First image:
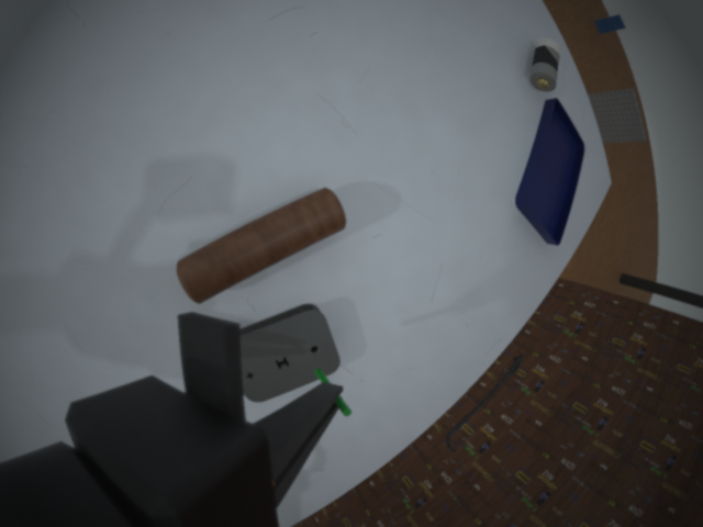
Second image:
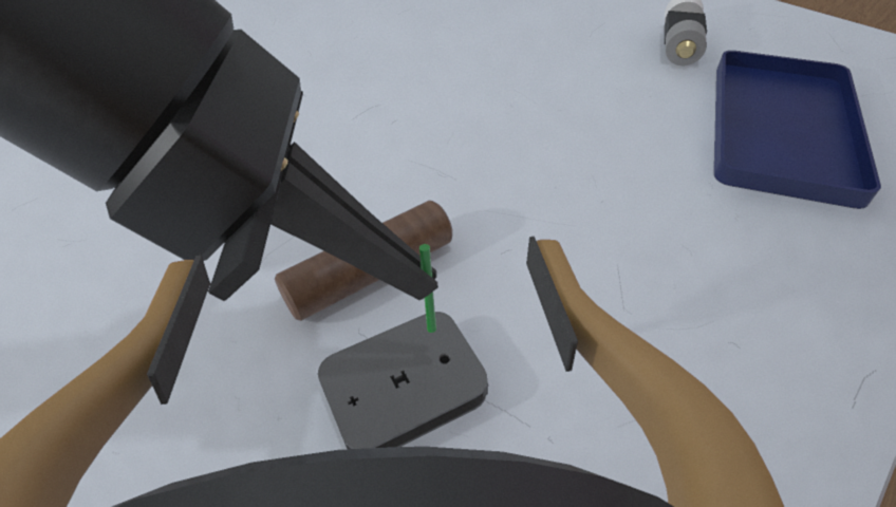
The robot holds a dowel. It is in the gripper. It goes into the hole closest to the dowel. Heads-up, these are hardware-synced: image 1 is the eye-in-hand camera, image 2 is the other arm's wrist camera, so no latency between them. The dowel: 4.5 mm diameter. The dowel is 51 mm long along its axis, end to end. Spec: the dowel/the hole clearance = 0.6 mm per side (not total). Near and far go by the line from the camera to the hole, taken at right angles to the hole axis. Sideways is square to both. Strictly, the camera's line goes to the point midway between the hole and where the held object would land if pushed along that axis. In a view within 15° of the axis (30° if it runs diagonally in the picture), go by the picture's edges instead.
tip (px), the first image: (318, 371)
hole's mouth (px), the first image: (314, 350)
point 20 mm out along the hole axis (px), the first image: (322, 363)
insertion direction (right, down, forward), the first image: [-0.36, -0.19, 0.91]
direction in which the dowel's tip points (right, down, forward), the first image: [-0.37, -0.06, 0.93]
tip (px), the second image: (431, 329)
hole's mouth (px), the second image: (444, 358)
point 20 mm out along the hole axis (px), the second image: (443, 337)
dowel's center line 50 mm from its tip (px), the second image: (424, 250)
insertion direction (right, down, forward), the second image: [0.02, 0.66, 0.75]
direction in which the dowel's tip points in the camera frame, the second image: [0.04, 0.76, 0.65]
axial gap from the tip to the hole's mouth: 2.85 cm
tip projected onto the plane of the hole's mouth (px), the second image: (434, 360)
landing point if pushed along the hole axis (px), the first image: (307, 350)

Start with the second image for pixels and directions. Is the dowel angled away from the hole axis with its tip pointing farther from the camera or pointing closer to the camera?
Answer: closer

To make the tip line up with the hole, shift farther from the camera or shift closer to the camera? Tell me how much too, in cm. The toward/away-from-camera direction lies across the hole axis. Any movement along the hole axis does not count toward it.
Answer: farther, 0.04 cm

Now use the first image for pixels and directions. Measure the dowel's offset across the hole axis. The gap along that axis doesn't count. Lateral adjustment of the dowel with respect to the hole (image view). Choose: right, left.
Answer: Right

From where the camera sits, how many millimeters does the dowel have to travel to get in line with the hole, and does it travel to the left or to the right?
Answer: 4.9 mm, to the right

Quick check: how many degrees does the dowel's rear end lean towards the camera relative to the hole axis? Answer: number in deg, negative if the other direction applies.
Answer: +7

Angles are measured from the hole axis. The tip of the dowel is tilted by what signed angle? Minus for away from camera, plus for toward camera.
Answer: -7°
